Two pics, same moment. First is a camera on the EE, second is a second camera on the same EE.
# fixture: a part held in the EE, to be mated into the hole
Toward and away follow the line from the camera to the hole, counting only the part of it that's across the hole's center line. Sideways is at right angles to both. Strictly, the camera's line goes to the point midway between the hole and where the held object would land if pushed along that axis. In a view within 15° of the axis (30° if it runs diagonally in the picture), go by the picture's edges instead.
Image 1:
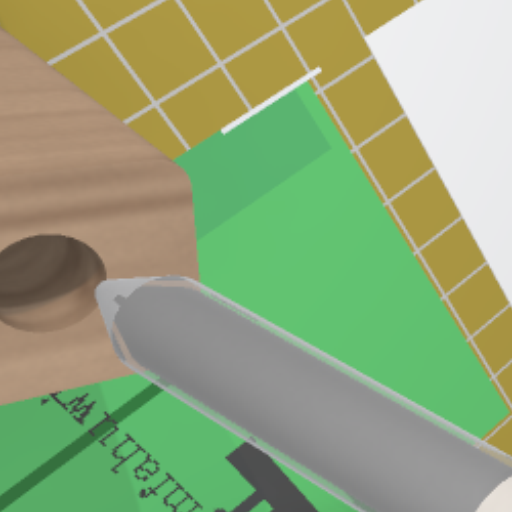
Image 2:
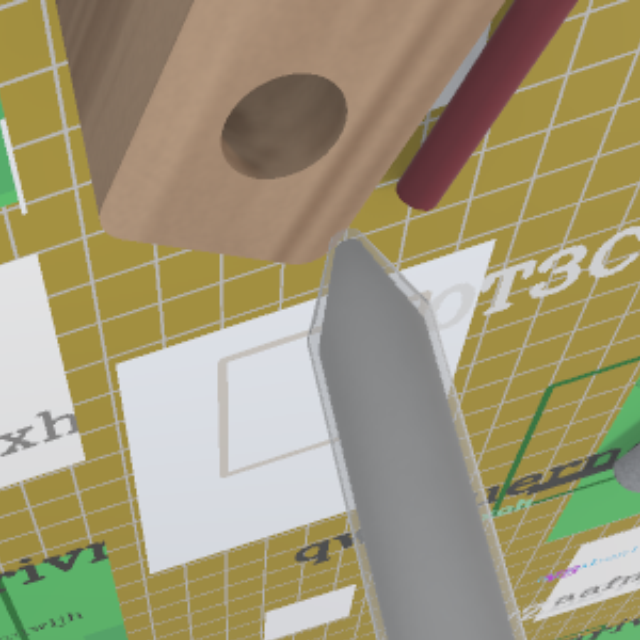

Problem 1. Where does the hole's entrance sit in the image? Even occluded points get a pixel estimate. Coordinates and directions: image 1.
(47, 284)
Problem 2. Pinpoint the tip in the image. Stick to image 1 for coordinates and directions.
(108, 291)
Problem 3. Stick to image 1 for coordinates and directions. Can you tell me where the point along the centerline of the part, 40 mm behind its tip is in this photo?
(448, 492)
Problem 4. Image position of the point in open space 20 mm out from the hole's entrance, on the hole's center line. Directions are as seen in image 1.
(154, 390)
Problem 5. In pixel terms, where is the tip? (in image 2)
(345, 237)
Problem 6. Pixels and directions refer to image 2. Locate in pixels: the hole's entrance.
(283, 128)
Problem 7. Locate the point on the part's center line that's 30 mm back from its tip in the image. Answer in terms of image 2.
(444, 620)
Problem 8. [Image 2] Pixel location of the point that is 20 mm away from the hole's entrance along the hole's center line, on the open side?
(349, 327)
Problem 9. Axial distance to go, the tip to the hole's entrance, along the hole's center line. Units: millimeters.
9.4 mm
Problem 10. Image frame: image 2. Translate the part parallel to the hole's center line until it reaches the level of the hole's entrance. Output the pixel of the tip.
(315, 150)
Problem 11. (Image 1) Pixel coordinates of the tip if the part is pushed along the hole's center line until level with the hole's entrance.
(59, 245)
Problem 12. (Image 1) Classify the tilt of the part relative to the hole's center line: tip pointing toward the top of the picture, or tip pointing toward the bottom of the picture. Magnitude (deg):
down, 8.3°
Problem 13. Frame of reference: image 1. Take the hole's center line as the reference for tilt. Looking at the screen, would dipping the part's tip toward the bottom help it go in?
No
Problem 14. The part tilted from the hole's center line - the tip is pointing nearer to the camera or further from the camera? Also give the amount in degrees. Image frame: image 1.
nearer, 1.9°
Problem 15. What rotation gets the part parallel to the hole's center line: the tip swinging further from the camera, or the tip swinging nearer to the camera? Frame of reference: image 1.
further
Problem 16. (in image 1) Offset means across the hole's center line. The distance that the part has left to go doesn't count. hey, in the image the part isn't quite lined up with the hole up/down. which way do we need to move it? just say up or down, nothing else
down
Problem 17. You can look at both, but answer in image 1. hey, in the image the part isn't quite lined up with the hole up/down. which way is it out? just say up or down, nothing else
up
